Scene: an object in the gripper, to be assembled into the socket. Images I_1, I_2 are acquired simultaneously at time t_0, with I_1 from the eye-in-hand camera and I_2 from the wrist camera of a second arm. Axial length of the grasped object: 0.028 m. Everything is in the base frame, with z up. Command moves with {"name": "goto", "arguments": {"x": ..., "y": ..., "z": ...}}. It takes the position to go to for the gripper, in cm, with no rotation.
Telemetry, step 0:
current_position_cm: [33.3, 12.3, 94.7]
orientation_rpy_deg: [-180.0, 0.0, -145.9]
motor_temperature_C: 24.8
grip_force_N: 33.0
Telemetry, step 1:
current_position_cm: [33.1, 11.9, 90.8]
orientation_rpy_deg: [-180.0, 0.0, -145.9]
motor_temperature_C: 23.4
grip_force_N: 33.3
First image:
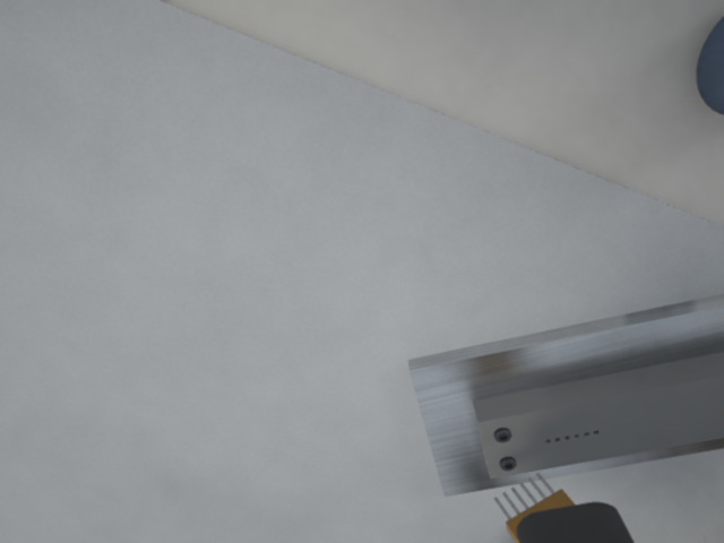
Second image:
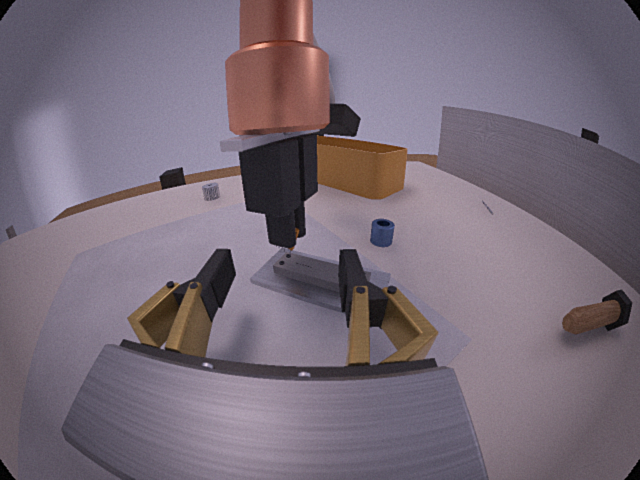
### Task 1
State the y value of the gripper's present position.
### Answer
11.9 cm
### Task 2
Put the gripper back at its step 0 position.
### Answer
{"name": "goto", "arguments": {"x": 33.3, "y": 12.3, "z": 94.7}}
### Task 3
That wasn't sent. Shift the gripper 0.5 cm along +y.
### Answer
{"name": "goto", "arguments": {"x": 33.1, "y": 12.4, "z": 90.8}}
